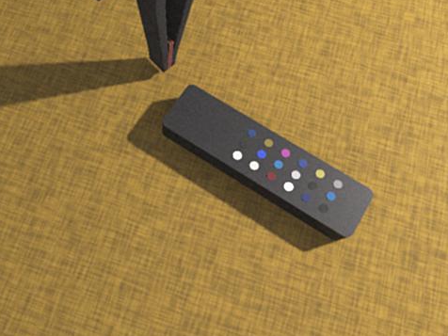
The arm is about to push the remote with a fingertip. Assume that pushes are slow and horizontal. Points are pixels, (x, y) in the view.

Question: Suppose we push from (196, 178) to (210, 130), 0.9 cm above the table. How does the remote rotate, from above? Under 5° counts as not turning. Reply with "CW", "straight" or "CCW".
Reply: CW
